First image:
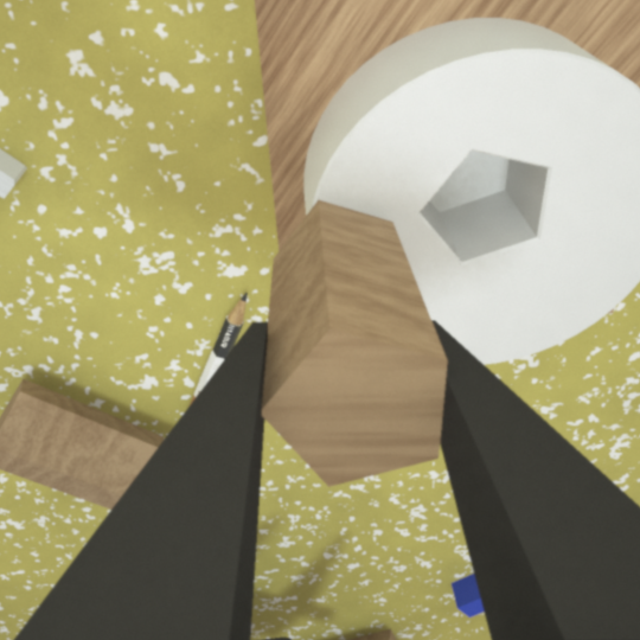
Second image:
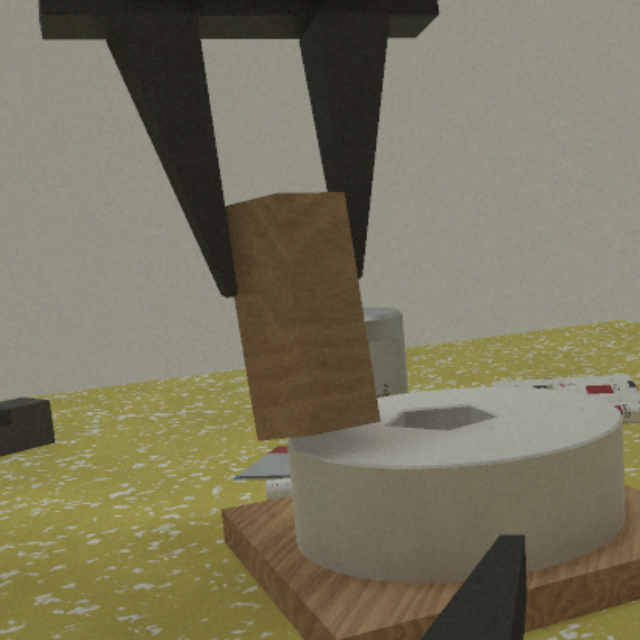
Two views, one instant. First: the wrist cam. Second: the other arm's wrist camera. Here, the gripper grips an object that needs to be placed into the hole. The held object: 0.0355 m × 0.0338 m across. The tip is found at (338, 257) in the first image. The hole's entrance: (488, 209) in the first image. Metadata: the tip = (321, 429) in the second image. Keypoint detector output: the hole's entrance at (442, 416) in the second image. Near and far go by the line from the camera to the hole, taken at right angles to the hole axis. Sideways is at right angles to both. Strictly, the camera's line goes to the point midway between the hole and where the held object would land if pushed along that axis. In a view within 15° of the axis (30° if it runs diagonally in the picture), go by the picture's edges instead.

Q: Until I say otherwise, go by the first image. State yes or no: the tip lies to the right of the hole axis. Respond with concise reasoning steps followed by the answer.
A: Tip at (338, 257), hole at (488, 209)
Gap along the axis ≈ 4.5 mm
Pushed straight in, it lands at (337, 249)
Its miss has a component of 155.8 px to the left
Scale that way ≈ 3.52 px/mm
Offset = 155.8 / 3.52 = 44.3 mm
Final answer: no

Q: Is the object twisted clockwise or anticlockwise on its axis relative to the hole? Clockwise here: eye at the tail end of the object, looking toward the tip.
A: clockwise

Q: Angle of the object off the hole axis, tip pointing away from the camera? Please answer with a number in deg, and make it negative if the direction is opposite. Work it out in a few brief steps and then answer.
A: If it were straight, the object would be seen about 35° from end-on
It's seen about 25° from end-on
Its tail end leans 35 - 25 = 10° nearer to the camera, so its tip points further from the camera
Final answer: 10
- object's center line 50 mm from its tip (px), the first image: (352, 356)
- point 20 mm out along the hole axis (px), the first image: (511, 248)
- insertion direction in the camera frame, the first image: [-0.03, -0.52, 0.85]
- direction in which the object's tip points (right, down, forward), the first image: [0.00, -0.37, 0.93]
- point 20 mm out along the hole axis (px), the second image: (438, 356)
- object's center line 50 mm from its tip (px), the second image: (294, 263)
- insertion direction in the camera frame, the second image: [0.04, 0.98, 0.19]
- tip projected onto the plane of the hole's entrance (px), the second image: (322, 444)

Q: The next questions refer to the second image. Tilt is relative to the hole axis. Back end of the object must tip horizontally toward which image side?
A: Right

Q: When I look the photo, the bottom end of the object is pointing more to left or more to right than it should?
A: right
